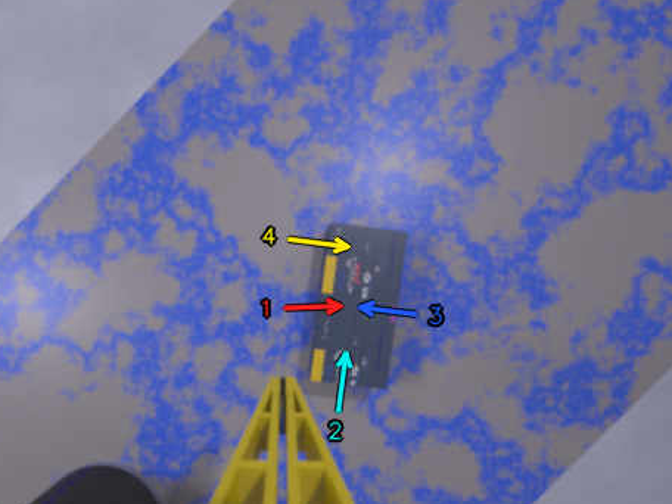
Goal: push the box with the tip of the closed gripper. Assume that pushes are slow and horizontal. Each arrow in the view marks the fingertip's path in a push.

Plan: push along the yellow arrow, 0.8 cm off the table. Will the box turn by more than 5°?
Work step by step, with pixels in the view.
The push goes from (289, 239) to (347, 246).
In the view, it goes mostly right.
The center of mass is at (354, 306).
The push's line passes above the center of mass.
Pushing right, above the center of mass, turns it clockwise.
Answer: Yes
